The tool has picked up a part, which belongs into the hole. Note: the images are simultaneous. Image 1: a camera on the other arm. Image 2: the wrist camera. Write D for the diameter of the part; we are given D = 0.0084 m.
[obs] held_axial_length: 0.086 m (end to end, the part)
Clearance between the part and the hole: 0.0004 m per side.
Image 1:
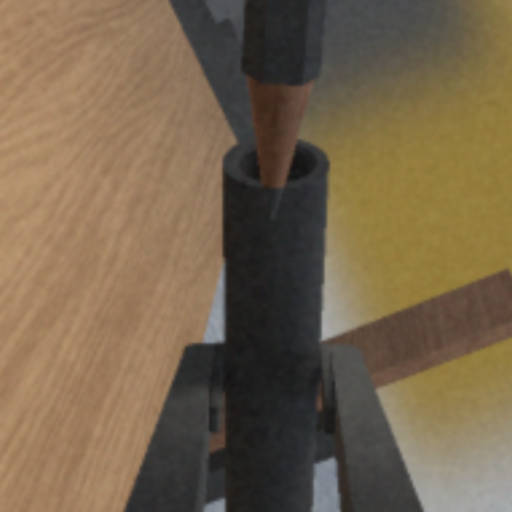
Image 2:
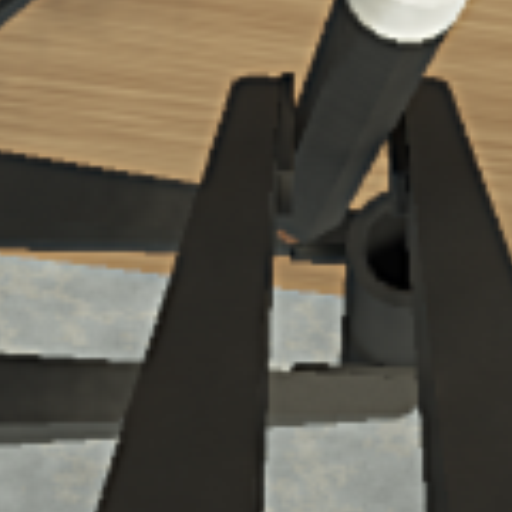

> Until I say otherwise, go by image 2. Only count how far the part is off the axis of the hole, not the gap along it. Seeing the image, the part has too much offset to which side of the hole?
The left
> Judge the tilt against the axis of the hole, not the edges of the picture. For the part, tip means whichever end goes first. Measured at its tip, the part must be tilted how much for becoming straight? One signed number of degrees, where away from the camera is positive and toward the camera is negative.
-2.3°
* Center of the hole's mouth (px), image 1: [275, 161]
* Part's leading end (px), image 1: [270, 217]
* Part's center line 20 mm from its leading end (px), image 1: [282, 45]
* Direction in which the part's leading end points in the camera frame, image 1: [-0.06, 0.93, 0.37]
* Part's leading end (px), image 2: [286, 240]
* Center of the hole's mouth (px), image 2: [406, 246]
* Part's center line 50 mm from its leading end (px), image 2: [348, 105]
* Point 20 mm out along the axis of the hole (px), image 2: [416, 192]
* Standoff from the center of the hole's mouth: 0.2 mm
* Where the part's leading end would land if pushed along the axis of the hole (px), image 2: [286, 240]
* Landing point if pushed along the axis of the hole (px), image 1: [270, 219]
